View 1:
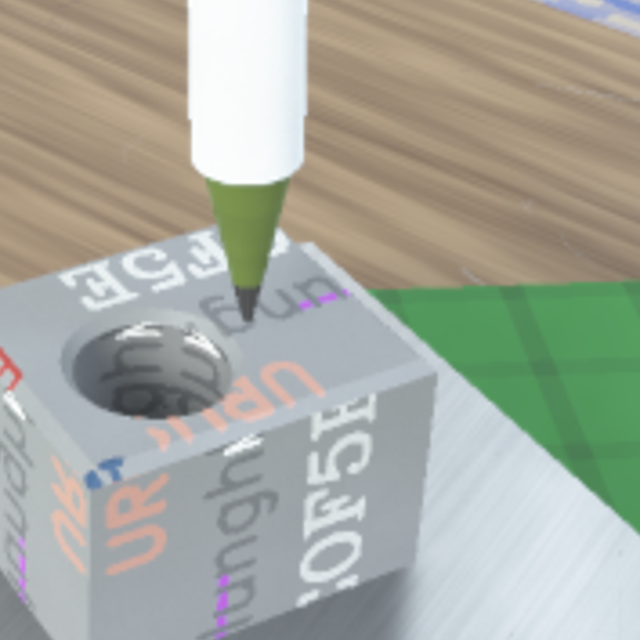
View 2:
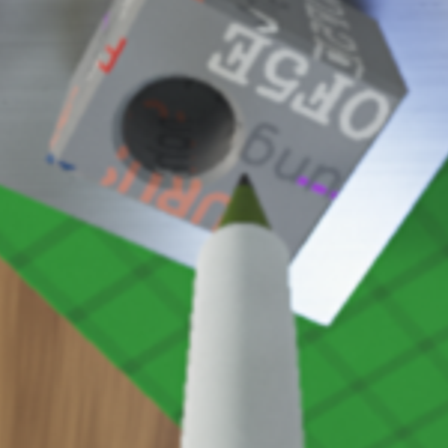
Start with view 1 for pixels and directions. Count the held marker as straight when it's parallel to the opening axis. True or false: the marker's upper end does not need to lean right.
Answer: false
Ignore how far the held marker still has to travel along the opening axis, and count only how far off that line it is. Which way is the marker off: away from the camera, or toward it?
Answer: away
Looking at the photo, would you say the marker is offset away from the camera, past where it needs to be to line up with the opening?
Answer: Yes
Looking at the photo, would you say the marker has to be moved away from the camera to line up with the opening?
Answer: No
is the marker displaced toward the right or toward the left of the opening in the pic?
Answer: toward the right
